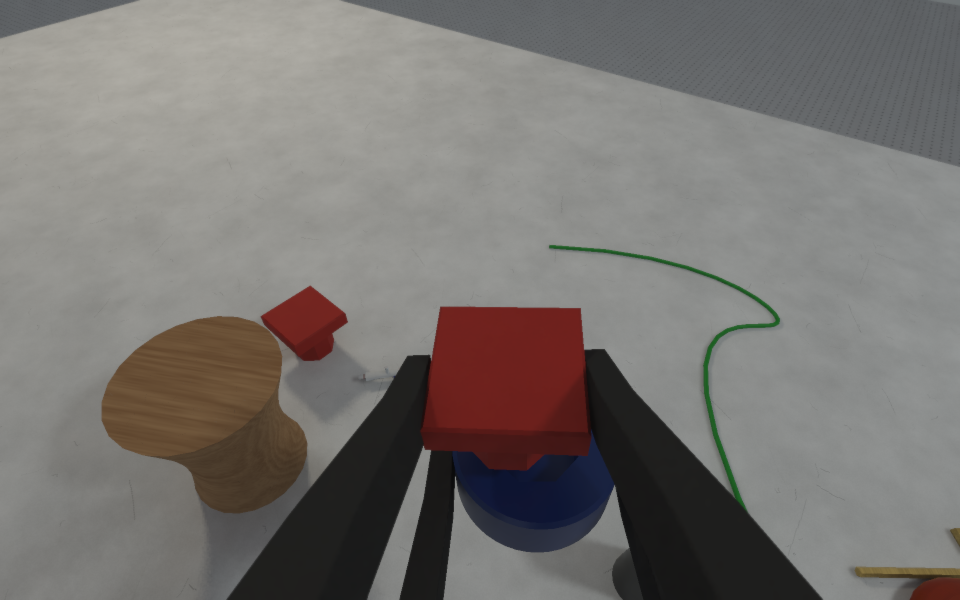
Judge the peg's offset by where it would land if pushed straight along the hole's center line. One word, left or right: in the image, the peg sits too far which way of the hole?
left
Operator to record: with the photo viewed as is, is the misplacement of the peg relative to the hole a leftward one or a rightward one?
Leftward
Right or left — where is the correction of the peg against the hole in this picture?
Right
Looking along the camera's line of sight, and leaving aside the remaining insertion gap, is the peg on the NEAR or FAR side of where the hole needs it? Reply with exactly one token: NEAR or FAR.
NEAR
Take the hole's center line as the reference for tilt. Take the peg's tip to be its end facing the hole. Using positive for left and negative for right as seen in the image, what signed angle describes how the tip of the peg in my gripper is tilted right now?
-2°
